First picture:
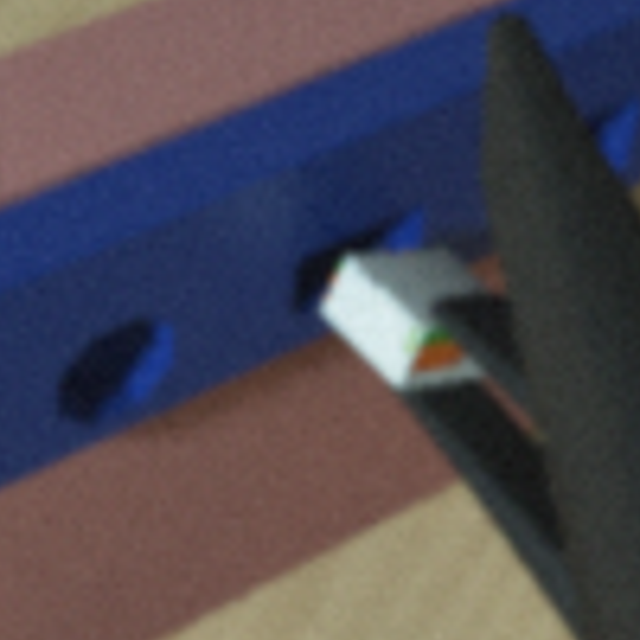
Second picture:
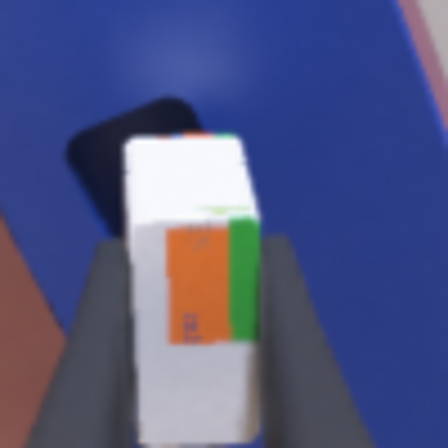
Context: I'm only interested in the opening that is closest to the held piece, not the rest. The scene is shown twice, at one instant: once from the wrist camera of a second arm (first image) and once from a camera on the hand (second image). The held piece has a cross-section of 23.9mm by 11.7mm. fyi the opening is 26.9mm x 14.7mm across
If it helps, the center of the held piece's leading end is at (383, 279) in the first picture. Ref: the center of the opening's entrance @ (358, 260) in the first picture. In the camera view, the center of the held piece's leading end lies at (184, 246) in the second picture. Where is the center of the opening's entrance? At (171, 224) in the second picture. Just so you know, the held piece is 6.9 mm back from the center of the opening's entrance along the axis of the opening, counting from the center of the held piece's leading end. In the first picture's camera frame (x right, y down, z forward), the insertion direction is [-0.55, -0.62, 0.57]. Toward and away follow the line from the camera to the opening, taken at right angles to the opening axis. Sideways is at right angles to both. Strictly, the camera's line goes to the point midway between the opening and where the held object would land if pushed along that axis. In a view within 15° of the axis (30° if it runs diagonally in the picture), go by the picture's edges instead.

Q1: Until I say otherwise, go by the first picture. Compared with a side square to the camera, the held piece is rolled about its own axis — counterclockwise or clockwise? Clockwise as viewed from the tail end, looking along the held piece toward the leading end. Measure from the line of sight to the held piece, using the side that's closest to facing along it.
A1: counterclockwise
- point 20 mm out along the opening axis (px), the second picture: (170, 310)
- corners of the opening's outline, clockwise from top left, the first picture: (296, 259), (426, 200), (415, 260), (289, 320)
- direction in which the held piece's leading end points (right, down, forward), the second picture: [-0.04, -0.50, 0.86]
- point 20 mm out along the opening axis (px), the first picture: (431, 336)
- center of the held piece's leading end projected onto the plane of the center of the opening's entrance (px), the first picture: (359, 254)
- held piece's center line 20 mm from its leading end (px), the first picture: (459, 352)

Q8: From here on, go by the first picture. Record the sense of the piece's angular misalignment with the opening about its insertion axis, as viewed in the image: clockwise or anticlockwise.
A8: clockwise

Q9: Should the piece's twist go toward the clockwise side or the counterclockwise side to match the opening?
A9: counterclockwise
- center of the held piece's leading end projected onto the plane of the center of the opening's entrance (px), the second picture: (184, 219)

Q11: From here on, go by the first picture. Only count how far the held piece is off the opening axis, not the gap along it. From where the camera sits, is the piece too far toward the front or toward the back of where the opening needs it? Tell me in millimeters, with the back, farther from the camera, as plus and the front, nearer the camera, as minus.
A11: -1 mm

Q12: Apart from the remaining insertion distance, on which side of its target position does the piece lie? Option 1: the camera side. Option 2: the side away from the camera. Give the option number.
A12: 1
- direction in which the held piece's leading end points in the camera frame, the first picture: [-0.55, -0.58, 0.60]
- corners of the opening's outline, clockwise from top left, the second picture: (54, 141), (184, 87), (281, 303), (159, 350)
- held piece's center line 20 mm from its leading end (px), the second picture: (196, 334)

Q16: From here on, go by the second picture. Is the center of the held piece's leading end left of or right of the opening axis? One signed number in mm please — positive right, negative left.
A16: 1

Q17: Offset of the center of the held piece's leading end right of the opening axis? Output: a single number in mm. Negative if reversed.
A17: 1

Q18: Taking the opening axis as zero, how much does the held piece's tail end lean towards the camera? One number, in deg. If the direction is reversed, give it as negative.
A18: 1
